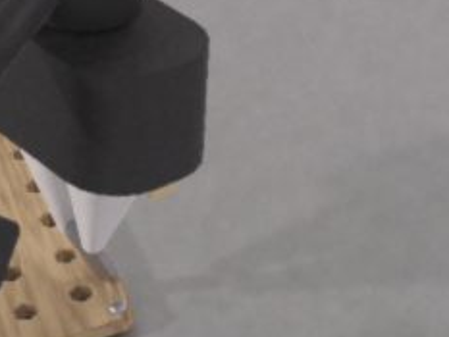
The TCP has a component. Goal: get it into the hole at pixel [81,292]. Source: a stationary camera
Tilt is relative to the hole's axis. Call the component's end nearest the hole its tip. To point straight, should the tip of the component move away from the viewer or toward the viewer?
toward
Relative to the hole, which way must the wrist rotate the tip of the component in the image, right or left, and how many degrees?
Left, 14 degrees
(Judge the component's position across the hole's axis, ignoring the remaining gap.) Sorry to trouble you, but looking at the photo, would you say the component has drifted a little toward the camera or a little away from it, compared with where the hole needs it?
away
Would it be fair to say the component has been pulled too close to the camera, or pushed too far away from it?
pushed
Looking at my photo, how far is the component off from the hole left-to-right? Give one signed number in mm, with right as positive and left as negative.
+11.4 mm
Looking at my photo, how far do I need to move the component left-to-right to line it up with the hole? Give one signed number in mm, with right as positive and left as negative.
-11.4 mm
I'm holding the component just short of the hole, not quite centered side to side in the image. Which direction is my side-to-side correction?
Leftward.
